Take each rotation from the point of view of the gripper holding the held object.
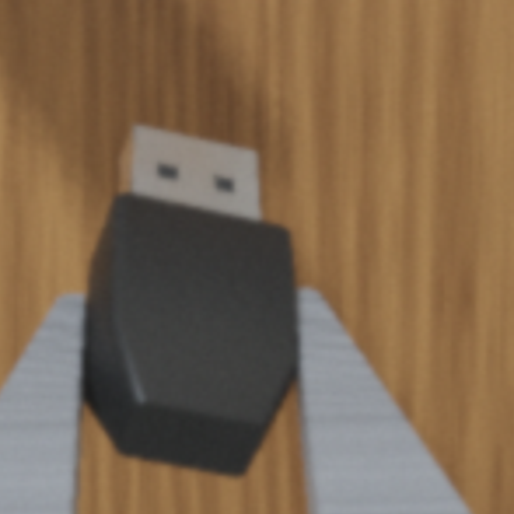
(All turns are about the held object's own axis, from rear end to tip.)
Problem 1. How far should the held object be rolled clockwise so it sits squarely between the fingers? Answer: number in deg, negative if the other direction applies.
-17.0

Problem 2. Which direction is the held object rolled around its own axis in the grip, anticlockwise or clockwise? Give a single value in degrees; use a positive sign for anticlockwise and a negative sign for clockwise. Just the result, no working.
-17.0
